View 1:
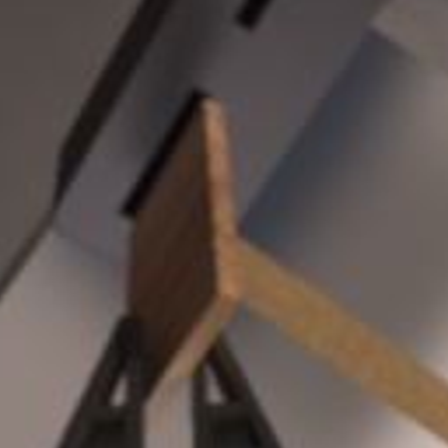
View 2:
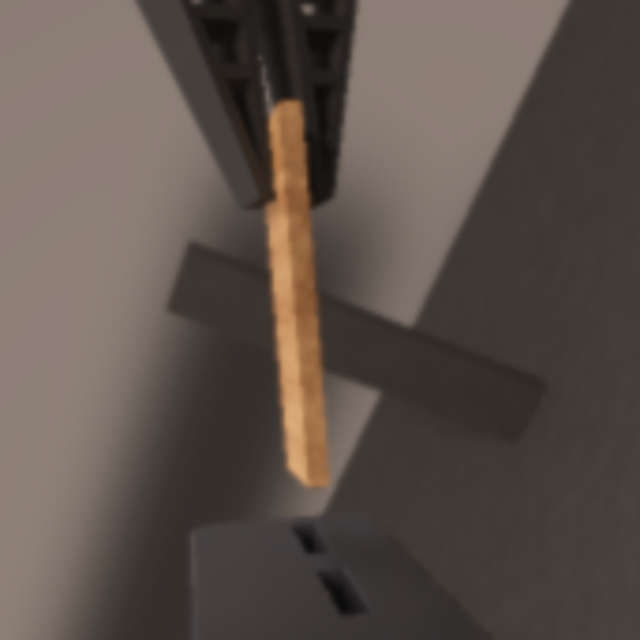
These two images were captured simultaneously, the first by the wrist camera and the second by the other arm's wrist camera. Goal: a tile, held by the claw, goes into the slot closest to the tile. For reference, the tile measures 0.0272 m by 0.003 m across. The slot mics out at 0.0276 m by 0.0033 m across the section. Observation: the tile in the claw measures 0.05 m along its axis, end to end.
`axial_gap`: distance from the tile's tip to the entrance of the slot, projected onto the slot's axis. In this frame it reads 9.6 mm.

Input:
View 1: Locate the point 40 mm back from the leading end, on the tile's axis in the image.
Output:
(177, 324)
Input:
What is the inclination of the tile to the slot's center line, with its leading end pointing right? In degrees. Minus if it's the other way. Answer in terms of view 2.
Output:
0.0
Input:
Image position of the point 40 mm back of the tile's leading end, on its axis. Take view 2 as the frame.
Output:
(285, 191)
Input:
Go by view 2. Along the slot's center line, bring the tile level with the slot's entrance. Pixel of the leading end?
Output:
(312, 541)
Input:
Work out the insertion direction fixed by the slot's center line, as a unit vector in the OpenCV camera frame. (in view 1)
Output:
[-0.03, -0.58, 0.82]
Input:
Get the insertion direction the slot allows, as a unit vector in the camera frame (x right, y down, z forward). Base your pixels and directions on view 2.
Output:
[0.07, 0.97, 0.23]
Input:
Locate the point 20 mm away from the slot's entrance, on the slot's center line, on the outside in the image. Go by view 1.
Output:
(163, 223)
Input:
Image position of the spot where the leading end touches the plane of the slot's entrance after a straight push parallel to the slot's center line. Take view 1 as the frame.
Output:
(172, 141)
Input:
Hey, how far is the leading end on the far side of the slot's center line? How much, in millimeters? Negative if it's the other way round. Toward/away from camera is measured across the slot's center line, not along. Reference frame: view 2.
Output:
-3.6
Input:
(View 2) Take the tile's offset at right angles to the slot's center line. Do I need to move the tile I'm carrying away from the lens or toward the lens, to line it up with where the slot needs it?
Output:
I need to move it away from the lens.
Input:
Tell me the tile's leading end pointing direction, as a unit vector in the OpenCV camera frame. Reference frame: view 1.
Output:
[-0.03, -0.58, 0.82]
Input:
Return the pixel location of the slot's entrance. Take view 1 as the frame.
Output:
(162, 158)
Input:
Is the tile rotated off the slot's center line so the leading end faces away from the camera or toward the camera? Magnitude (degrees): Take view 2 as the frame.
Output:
0.0 degrees
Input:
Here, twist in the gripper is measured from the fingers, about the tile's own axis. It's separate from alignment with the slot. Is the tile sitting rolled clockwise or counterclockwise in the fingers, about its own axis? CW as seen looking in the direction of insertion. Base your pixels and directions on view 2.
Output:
clockwise
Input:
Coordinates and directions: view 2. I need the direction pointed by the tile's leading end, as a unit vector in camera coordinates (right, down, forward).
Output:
[0.07, 0.97, 0.23]
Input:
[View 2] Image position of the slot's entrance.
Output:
(311, 537)
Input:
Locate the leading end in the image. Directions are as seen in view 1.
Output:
(173, 170)
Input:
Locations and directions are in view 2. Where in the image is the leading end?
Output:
(307, 477)
